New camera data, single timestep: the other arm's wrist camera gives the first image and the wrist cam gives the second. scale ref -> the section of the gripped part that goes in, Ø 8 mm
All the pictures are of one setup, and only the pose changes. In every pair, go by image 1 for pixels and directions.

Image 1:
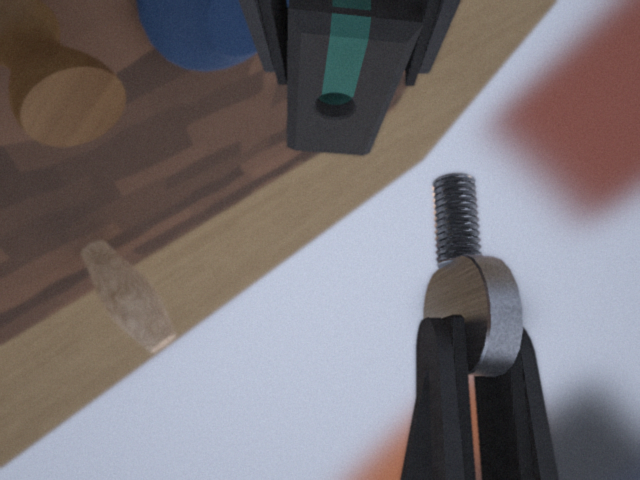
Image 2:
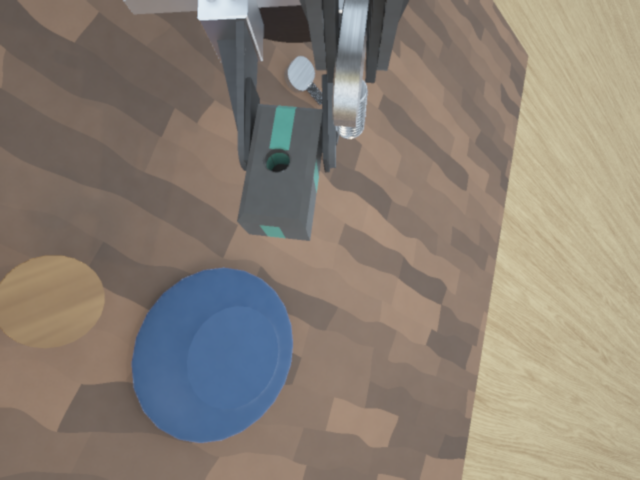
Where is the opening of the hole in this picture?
x=334, y=107

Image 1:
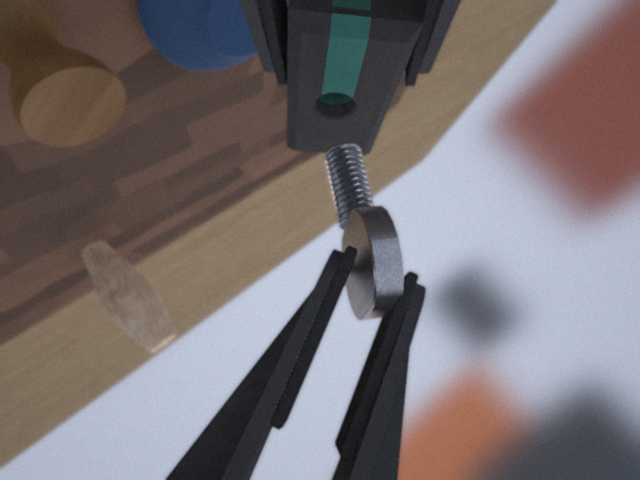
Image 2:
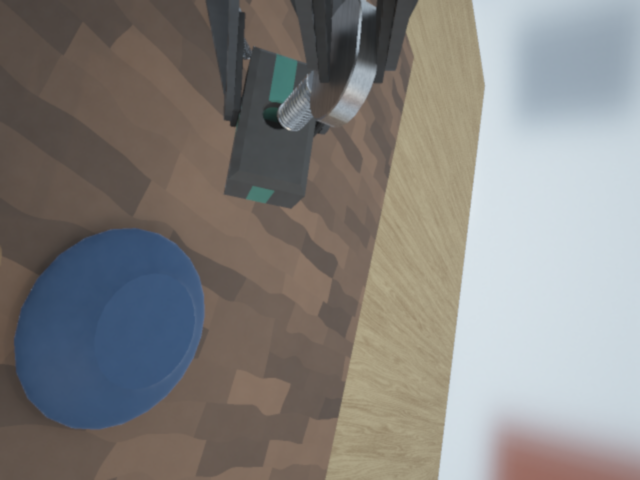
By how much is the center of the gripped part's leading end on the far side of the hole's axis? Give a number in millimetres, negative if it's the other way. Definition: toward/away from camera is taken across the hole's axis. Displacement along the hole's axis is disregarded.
4
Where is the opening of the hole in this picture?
x=334, y=107

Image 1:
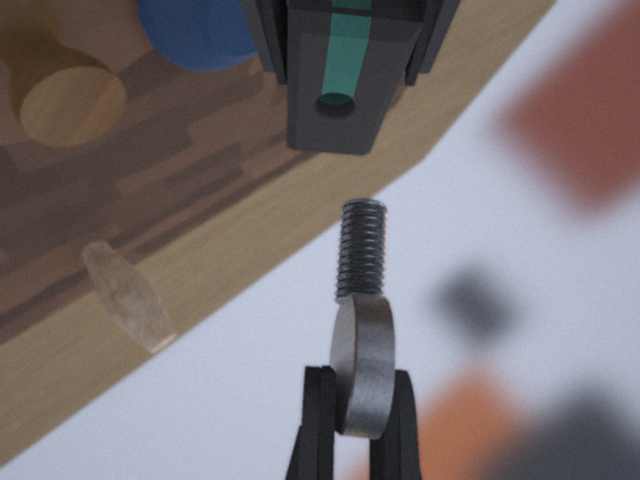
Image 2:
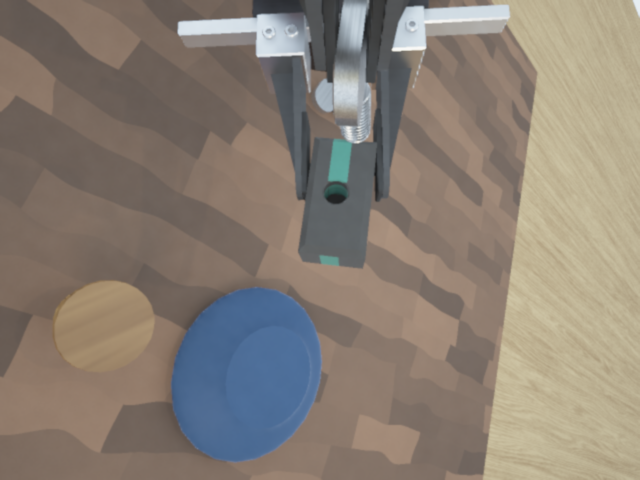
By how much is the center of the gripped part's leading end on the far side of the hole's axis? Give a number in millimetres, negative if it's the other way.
-7
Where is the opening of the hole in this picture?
x=334, y=107

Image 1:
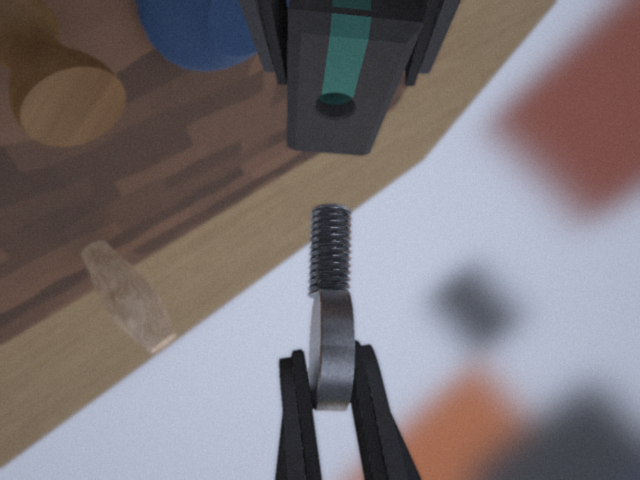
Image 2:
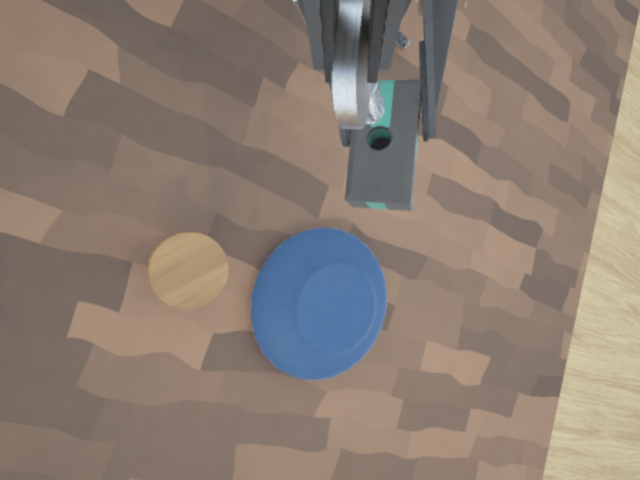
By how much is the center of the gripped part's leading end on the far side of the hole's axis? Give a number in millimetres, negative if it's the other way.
0
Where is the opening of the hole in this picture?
x=334, y=107

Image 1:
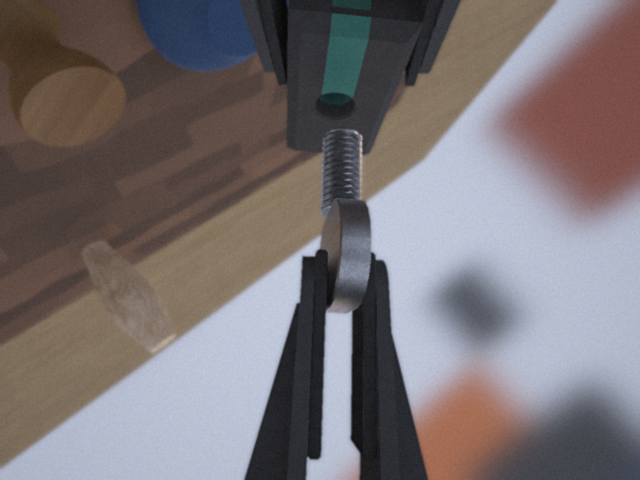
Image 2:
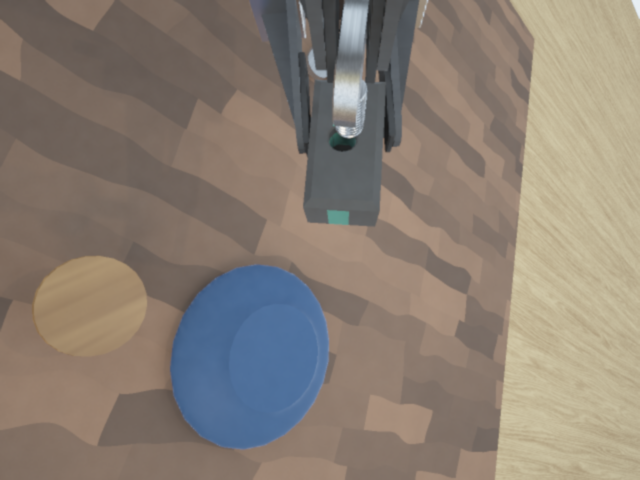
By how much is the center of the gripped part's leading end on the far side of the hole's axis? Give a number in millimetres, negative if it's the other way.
0
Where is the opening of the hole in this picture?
x=334, y=107
